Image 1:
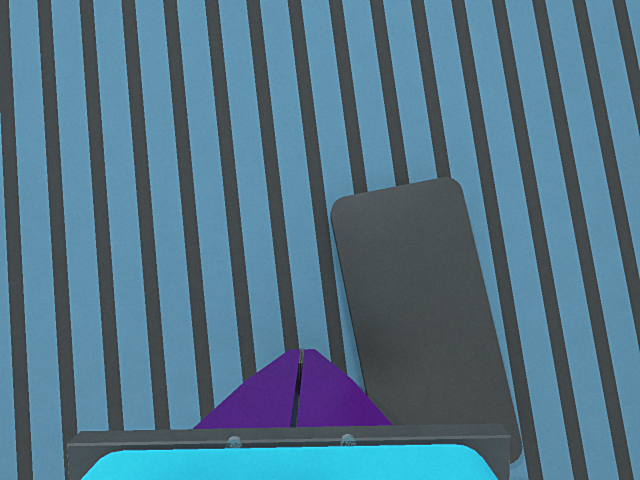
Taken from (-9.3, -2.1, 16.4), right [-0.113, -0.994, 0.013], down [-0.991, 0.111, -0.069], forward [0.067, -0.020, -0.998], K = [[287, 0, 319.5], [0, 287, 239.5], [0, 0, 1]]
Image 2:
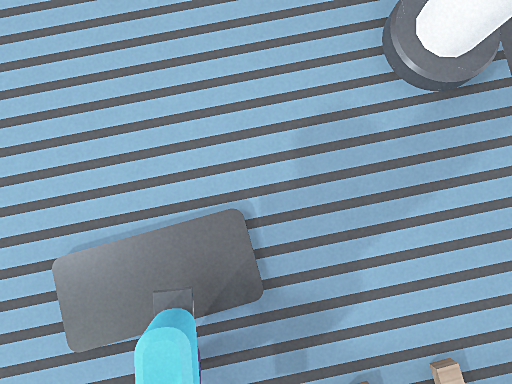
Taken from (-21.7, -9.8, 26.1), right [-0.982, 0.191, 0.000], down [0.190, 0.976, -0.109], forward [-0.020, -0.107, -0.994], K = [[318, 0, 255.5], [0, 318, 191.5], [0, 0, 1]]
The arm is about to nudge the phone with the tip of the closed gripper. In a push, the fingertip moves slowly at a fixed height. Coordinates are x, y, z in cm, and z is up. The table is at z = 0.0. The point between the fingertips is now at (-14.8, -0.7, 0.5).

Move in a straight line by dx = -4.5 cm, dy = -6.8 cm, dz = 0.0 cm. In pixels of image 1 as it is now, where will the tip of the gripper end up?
(438, 433)

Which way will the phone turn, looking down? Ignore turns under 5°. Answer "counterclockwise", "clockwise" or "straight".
counterclockwise

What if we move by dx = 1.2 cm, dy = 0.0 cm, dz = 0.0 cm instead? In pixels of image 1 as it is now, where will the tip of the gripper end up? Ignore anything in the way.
(300, 341)
